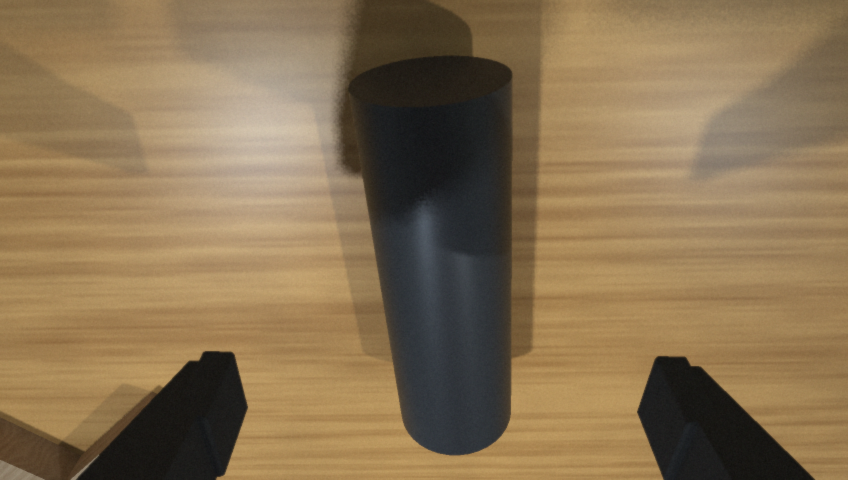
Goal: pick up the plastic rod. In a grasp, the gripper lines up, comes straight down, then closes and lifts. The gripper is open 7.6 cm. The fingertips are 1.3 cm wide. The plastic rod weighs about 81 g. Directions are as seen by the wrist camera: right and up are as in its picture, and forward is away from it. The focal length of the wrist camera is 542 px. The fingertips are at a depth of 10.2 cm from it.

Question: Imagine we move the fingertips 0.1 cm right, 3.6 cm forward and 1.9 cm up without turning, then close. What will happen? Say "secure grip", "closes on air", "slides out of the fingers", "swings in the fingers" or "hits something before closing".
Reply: secure grip

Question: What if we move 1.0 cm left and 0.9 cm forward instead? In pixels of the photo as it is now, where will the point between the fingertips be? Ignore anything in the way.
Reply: [391, 370]

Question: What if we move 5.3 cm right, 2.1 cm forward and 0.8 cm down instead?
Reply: [670, 391]

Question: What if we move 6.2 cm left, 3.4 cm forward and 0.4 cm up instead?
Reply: [192, 332]
